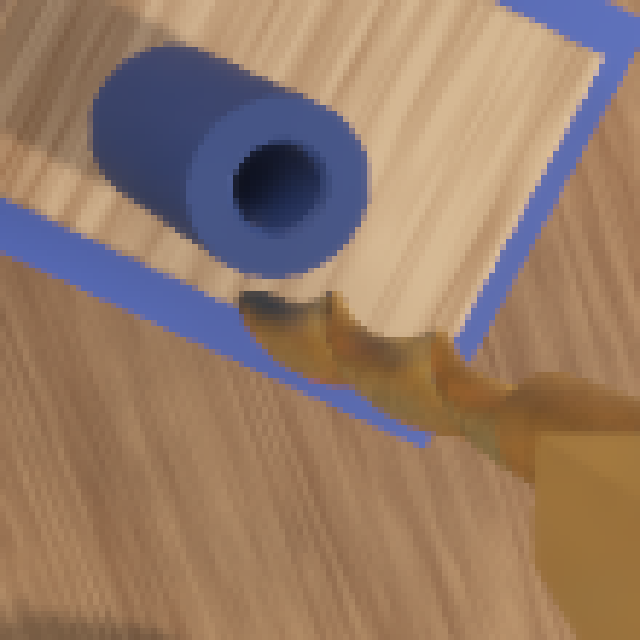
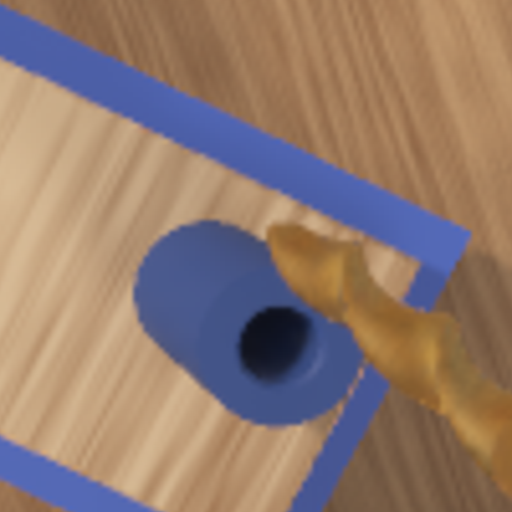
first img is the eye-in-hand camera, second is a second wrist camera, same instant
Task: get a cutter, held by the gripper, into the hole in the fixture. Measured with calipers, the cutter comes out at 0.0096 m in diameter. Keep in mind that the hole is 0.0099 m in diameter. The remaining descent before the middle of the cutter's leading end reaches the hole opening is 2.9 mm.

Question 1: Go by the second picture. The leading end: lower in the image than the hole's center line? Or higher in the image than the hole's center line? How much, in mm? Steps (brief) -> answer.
Leading end at [300, 243], hole at [280, 346]
Gap along the axis ≈ 2.9 mm
Pushed straight in, it lands at [292, 239]
Its miss has a component of 107.0 px toward the top of the picture
Scale that way ≈ 7.95 px/mm
Offset = 107.0 / 7.95 = 13.5 mm
Answer: 13.5 mm higher

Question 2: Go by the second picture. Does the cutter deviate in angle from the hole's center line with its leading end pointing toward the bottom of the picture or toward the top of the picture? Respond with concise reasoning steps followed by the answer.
Leading end at [300, 243]
50 mm back along its center line: [489, 408]
If it were straight, that would be at [472, 338]
The difference has a component of 71.3 px toward the bottom of the picture
At about 10.13 px/mm, that's 71.3 / 10.13 = 7.0 mm
Its rear end leans asin(7.0 / 50) = 8° that way, so its leading end points toward the top of the picture
Answer: up
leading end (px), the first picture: [276, 315]
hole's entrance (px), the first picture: [278, 187]
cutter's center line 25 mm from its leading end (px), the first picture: [372, 355]
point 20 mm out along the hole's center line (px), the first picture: [361, 234]
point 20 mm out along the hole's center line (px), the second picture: [337, 387]
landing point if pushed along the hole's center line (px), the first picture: [265, 307]

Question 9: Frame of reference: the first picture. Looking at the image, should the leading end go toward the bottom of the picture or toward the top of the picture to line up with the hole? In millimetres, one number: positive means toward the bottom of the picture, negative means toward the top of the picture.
-13.5

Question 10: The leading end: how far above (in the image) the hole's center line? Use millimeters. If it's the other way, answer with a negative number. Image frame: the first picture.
-13.5
